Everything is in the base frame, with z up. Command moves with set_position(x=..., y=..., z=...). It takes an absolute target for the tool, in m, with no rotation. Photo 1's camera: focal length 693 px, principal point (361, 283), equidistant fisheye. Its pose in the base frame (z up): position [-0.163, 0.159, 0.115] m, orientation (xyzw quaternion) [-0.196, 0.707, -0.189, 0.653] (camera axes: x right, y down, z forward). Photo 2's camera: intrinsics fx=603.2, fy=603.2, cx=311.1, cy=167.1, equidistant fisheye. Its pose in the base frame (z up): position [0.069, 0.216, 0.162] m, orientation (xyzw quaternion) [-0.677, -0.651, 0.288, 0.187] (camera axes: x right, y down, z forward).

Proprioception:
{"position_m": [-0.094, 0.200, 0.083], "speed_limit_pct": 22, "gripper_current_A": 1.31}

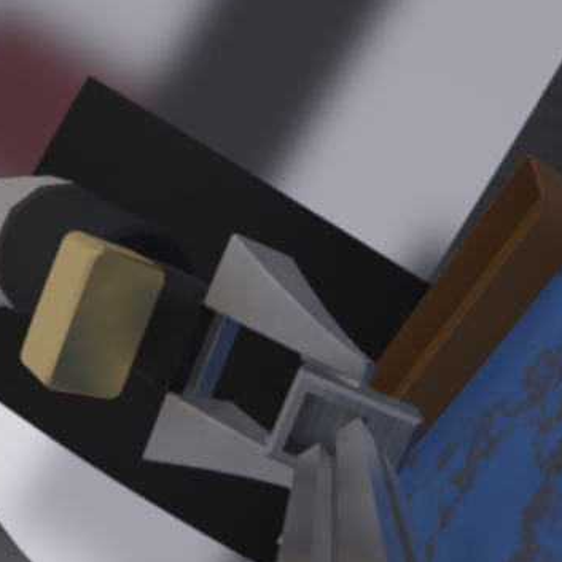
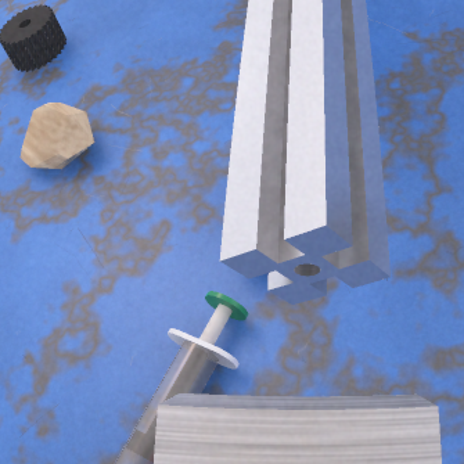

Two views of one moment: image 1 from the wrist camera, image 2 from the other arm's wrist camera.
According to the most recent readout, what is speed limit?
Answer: 22%
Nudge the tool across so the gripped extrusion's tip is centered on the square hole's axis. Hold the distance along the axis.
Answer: set_position(x=-0.093, y=0.201, z=0.092)
